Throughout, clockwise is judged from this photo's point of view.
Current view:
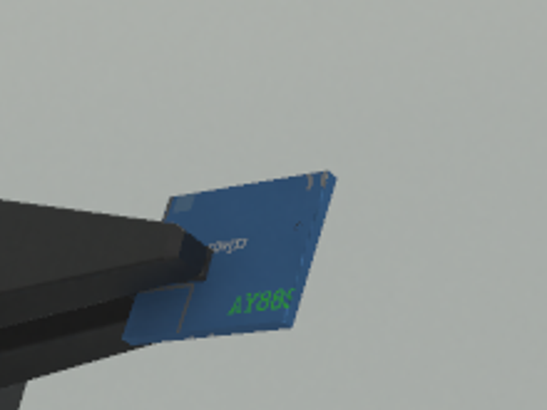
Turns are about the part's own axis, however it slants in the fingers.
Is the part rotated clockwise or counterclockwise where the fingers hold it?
Clockwise
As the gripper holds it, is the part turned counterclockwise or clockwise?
Clockwise
